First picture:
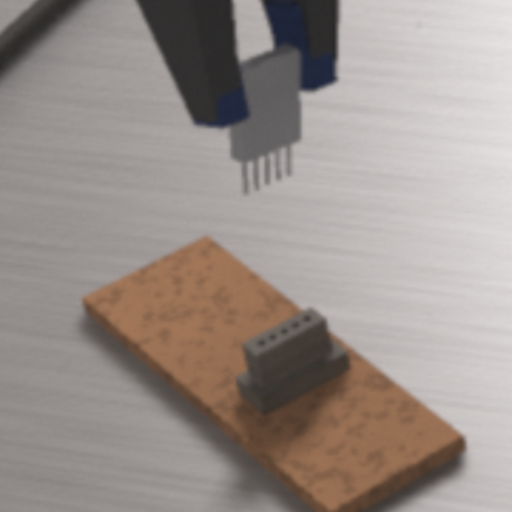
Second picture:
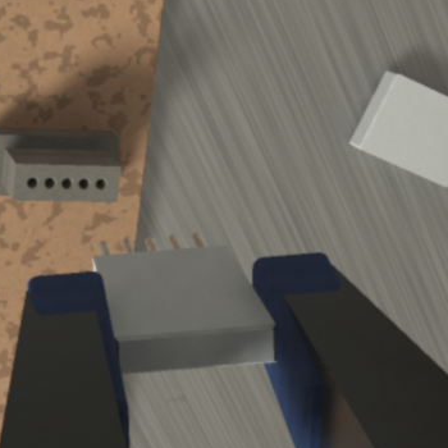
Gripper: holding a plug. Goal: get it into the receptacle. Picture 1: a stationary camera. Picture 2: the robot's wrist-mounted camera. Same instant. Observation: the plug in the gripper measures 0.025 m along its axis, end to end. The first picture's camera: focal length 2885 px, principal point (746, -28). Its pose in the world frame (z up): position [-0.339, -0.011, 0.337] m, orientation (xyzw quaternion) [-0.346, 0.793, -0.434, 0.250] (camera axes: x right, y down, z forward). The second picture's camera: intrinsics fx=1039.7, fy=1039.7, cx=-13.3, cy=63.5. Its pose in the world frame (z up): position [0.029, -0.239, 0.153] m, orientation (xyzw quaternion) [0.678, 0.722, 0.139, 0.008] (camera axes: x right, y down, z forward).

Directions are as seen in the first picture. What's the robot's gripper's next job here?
Swing the plug's tail end 9° left and 4° towards the camera, pivoting on its leading end. Turn it 10° clockwise, as seen from its tail end. Shift the plug 0.28 cm left and 0.48 cm away from the camera. Then slide it straight in.
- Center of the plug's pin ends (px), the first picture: (267, 184)
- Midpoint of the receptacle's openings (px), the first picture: (284, 331)
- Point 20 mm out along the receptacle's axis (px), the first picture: (265, 244)
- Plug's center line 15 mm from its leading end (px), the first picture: (265, 110)
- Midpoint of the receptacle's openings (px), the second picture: (67, 183)
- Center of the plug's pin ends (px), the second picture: (149, 240)
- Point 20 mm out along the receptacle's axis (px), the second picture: (107, 234)
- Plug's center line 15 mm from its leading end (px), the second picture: (174, 299)
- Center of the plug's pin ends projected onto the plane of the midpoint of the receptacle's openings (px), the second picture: (67, 146)
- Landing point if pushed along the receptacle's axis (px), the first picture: (301, 341)

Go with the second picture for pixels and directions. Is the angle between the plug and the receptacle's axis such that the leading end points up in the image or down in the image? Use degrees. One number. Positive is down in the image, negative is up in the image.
1
